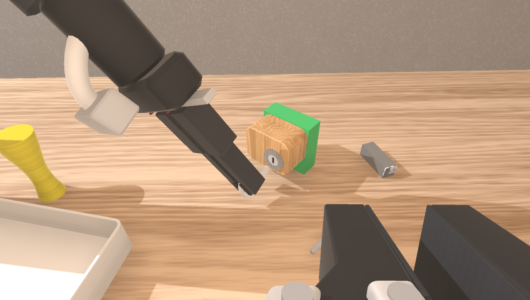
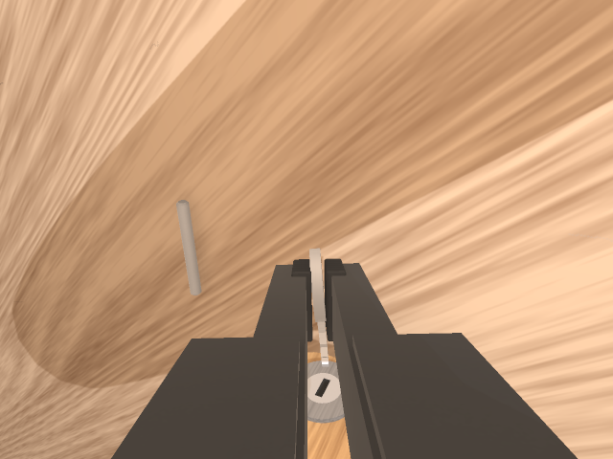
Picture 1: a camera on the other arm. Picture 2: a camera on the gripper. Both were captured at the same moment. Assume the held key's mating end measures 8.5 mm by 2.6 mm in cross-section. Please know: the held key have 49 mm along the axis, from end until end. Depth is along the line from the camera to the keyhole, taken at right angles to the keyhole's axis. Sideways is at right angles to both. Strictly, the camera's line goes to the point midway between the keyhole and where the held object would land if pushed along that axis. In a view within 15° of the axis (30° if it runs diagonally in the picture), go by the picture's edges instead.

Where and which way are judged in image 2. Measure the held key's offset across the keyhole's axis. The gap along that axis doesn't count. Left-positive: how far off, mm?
-1.3 mm
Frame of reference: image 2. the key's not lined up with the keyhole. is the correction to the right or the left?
to the left
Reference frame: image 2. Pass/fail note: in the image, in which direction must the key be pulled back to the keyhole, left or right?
Left
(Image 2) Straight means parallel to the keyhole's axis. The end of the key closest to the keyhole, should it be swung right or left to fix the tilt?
It should be swung left.
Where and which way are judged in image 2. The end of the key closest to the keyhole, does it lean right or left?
It leans right.
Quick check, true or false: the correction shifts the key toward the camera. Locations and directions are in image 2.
True
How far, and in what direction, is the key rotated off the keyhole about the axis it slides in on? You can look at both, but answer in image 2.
26 degrees counterclockwise
